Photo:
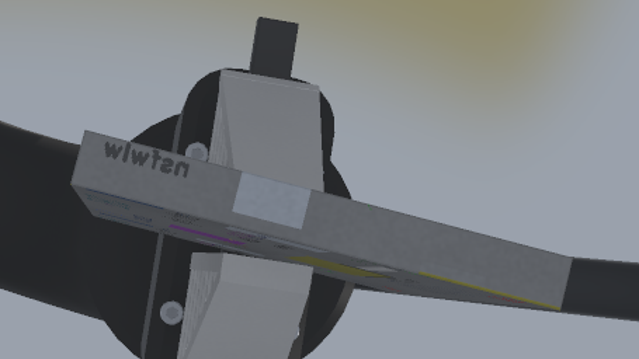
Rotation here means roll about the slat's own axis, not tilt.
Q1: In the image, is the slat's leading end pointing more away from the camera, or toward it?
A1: toward

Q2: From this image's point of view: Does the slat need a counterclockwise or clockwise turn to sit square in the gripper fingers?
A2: counterclockwise

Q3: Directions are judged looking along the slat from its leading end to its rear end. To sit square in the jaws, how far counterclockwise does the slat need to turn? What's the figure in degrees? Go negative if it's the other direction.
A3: 5
